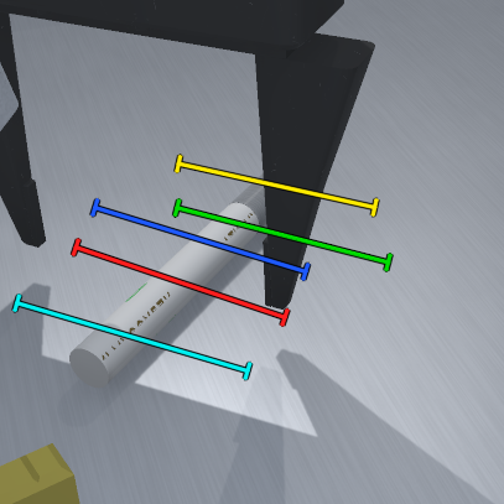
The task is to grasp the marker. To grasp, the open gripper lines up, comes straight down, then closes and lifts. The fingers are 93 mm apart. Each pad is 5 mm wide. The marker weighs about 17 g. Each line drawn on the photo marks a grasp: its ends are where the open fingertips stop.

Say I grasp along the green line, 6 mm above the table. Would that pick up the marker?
Yes
